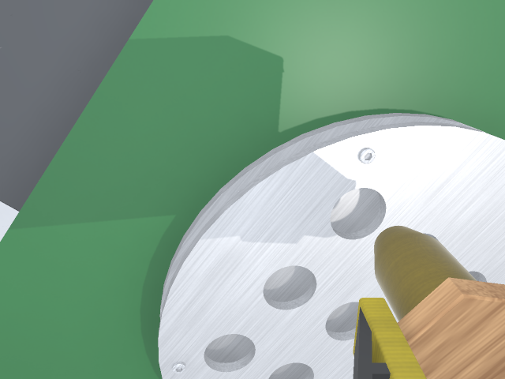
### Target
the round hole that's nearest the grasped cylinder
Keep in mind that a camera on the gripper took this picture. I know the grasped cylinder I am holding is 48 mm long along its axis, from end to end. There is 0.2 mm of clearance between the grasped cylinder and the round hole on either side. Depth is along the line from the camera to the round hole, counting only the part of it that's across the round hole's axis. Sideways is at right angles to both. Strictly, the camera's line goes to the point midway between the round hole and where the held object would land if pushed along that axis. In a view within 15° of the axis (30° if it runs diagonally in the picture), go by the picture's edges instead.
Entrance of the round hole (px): (358,214)
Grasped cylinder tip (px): (395,245)
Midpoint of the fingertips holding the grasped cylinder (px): (450,325)
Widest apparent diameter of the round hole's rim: 59 px
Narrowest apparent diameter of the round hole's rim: 47 px
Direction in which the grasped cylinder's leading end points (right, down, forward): [0.00, -0.35, 0.94]
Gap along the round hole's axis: 19.8 mm
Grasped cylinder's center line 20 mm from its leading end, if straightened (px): (432,285)
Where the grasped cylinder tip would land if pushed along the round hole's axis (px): (368,215)
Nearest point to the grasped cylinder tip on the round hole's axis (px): (384,244)
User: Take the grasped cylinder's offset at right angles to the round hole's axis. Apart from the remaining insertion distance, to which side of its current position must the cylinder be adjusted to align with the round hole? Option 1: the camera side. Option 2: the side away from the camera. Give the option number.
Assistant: 1
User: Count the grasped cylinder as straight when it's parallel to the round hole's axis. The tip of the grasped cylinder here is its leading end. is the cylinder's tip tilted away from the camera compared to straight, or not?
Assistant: yes
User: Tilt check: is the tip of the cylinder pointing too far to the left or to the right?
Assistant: right
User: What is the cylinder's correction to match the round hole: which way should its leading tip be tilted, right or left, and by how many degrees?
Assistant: Left, 4 degrees
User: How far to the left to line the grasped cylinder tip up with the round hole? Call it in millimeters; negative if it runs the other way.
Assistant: 2.5
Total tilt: 11 degrees
